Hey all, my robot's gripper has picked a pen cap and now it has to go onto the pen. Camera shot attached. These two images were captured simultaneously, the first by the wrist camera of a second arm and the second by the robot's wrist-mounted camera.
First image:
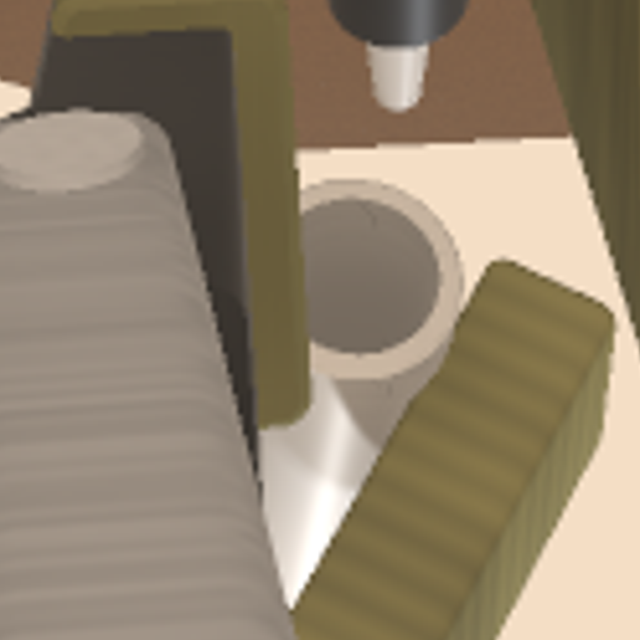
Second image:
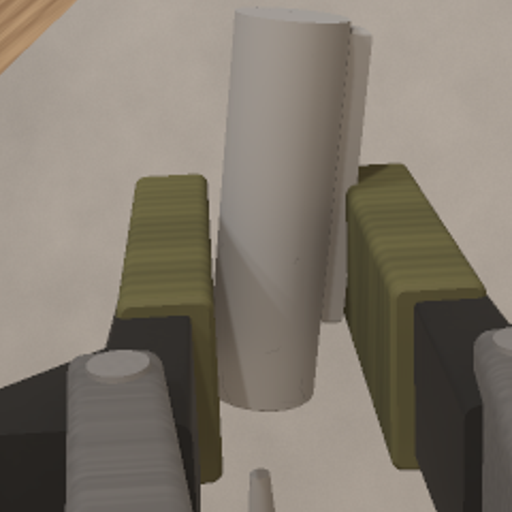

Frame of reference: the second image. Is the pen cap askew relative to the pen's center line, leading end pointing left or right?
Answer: Left
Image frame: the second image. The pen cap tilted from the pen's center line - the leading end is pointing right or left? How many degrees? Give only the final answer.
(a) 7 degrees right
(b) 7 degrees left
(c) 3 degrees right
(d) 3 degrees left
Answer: b
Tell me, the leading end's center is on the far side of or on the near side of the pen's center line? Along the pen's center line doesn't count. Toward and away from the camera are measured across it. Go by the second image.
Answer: Near side
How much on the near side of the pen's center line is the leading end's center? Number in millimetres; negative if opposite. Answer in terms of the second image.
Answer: 4
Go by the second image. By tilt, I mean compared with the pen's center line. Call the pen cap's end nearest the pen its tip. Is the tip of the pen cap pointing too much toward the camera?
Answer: Yes
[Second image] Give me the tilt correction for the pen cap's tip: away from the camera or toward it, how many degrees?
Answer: Away from the camera, 2°
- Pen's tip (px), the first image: [397, 90]
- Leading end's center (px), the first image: [355, 275]
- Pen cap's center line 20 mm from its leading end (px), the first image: [327, 405]
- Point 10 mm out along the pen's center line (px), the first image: [396, 185]
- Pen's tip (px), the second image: [259, 473]
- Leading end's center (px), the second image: [260, 389]
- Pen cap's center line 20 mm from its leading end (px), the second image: [274, 223]
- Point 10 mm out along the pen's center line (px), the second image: [256, 399]
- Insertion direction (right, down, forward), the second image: [0.04, 0.96, 0.29]
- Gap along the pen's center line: 14 mm
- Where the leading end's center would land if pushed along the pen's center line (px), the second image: [264, 492]
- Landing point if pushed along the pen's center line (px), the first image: [353, 152]
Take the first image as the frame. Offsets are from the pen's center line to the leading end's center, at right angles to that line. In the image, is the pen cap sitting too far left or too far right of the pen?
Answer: Left
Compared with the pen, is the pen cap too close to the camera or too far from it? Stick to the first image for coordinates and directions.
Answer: Too close
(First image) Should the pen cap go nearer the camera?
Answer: No
